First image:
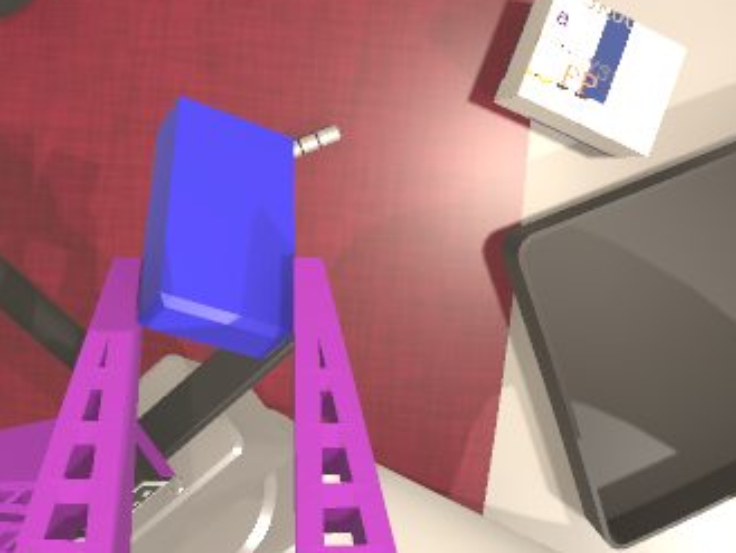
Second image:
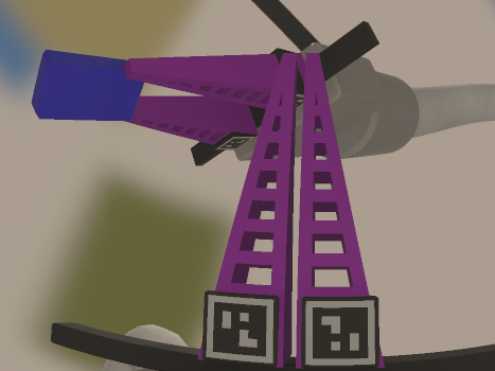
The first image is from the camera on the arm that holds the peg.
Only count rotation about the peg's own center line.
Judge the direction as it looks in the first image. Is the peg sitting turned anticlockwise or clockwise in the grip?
Clockwise
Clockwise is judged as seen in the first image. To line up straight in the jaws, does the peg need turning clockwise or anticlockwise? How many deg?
Anticlockwise, 29.4°
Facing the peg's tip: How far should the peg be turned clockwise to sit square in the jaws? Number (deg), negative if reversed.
29.4
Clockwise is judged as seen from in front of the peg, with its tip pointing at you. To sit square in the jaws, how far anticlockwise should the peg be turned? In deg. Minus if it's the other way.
-29.4
